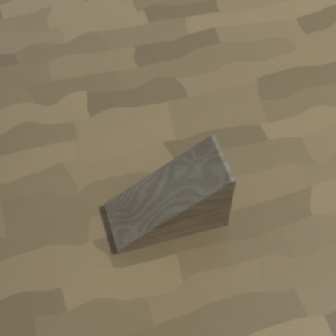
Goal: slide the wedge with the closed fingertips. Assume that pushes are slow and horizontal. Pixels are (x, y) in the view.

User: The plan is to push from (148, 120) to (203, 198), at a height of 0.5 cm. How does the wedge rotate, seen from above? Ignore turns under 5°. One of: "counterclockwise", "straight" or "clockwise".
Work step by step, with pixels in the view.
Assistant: In the view, it goes mostly down.
The center of mass is at (181, 197). Projected to the push's height, it's at (181, 206).
The push's line passes right of the center of mass.
Pushing down, right of the center of mass, turns it clockwise.
Answer: clockwise
